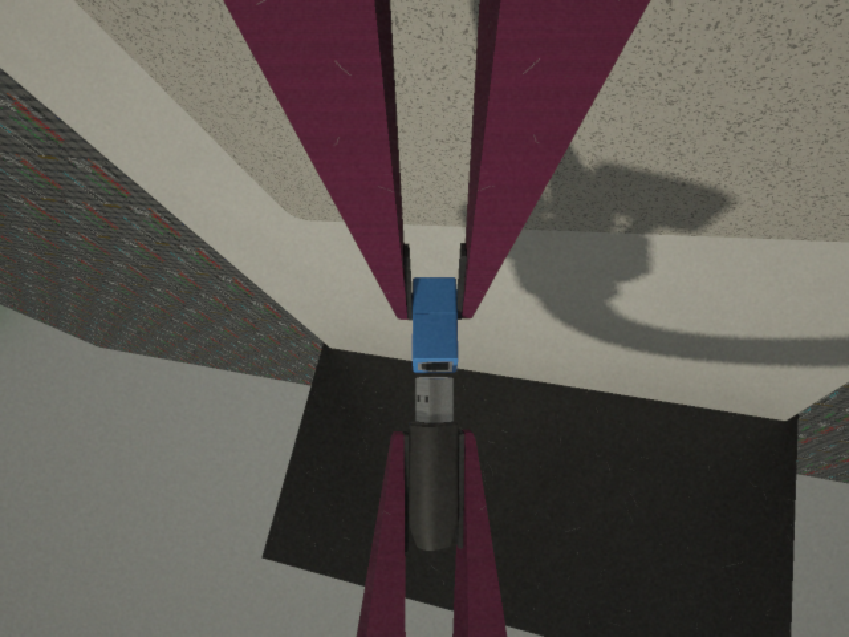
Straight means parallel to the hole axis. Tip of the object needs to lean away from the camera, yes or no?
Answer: Yes
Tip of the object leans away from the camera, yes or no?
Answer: No
